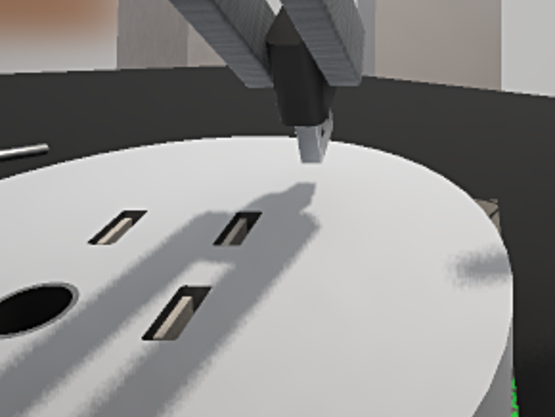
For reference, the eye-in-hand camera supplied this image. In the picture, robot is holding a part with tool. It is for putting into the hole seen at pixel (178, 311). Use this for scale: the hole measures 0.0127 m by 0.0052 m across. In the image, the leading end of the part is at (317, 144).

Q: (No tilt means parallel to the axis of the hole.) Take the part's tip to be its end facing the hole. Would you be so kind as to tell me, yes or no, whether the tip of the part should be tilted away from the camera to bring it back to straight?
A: No

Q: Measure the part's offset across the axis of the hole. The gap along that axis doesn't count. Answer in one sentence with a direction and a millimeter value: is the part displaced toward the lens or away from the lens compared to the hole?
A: It is displaced 35.0 mm away from the lens.

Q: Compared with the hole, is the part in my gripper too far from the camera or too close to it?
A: It's too far from the camera.

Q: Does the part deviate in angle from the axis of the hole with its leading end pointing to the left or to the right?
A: right

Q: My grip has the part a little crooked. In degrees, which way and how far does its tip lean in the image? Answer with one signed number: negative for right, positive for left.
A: -7°

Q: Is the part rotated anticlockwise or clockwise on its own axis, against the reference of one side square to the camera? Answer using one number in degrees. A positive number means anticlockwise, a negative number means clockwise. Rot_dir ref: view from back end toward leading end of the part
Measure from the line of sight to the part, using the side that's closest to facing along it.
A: -18
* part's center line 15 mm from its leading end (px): (309, 88)
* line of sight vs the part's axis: 49 degrees
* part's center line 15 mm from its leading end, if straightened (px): (315, 77)
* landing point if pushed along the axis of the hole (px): (319, 187)
